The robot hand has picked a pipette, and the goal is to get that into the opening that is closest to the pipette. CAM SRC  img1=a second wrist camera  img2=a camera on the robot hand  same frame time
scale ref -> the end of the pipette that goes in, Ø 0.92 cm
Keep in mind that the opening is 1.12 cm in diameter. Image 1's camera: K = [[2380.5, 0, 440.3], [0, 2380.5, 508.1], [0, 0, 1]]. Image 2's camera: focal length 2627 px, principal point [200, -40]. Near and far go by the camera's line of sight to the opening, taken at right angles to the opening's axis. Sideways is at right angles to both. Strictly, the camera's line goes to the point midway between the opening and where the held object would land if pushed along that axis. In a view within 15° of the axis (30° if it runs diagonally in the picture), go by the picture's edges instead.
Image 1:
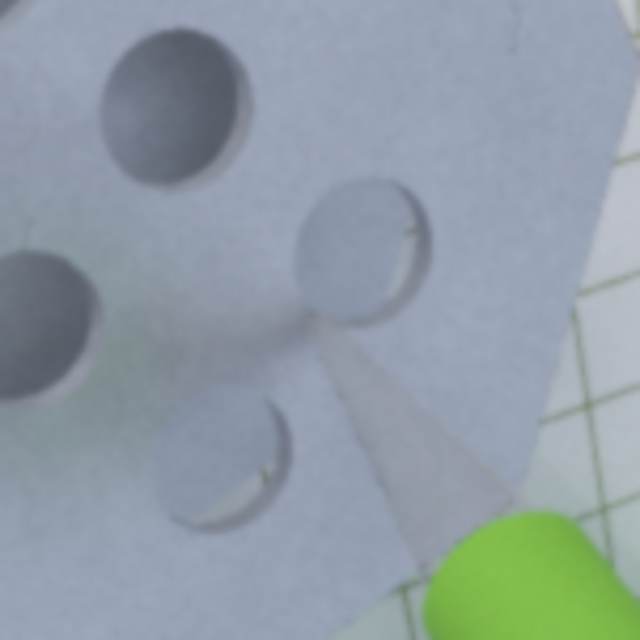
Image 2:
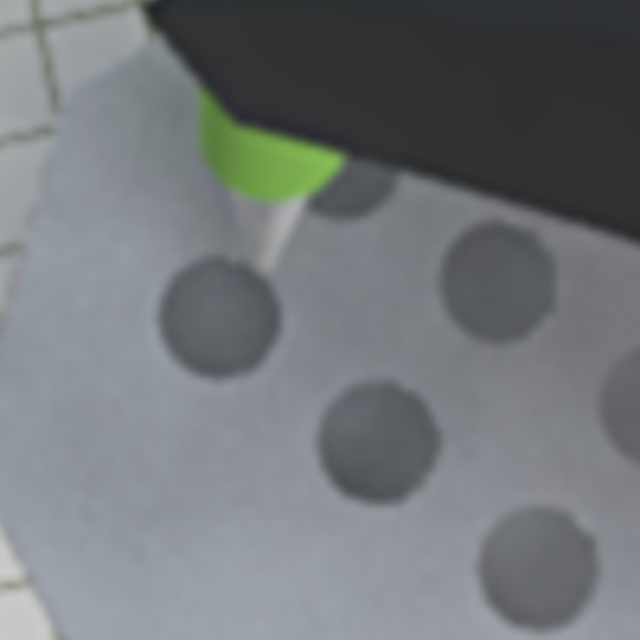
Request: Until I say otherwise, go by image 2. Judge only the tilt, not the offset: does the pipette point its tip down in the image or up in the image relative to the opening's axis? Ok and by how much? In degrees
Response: down, 20 degrees
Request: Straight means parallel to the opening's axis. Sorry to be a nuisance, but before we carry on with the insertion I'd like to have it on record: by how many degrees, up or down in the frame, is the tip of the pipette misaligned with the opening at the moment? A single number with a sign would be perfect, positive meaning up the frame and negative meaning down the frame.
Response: -20°
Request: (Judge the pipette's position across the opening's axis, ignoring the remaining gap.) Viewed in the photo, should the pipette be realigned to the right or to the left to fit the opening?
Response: Left
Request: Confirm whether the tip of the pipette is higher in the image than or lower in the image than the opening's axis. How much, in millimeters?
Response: higher, 4.8 mm
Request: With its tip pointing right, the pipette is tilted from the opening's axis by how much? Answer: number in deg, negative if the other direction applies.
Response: +1
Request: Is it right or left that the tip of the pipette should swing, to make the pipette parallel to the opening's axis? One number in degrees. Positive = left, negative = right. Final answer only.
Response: +1
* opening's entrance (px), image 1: [364, 253]
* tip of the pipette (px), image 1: [319, 324]
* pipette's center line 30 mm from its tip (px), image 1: [510, 590]
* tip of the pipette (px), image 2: [262, 264]
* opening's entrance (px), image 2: [220, 317]
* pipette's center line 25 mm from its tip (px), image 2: [271, 153]
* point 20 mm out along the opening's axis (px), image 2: [227, 318]
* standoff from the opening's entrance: 0.5 mm
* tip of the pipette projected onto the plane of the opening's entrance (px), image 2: [261, 264]
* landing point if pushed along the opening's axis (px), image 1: [316, 323]
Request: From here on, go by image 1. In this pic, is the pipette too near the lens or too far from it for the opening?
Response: Too near
